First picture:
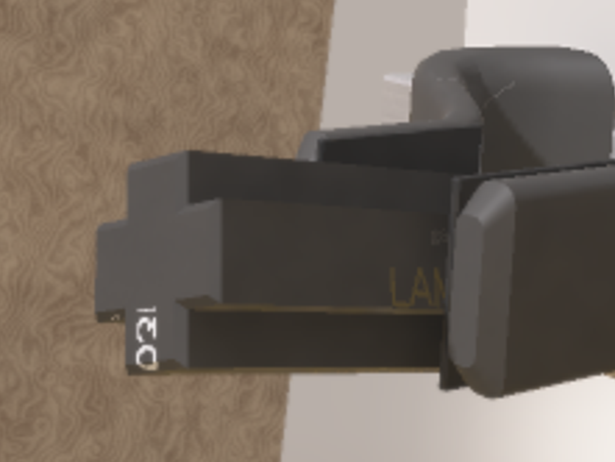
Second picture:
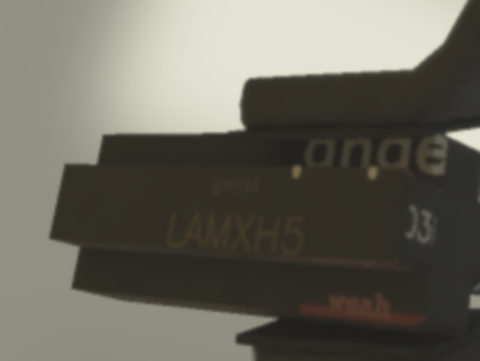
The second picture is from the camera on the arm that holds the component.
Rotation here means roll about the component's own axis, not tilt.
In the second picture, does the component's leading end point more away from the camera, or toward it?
Away
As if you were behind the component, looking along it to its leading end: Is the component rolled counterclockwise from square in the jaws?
No
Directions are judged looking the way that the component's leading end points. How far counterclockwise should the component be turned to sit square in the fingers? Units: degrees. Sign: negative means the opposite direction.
19
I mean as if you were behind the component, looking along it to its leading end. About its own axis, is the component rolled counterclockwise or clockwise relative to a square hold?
Clockwise
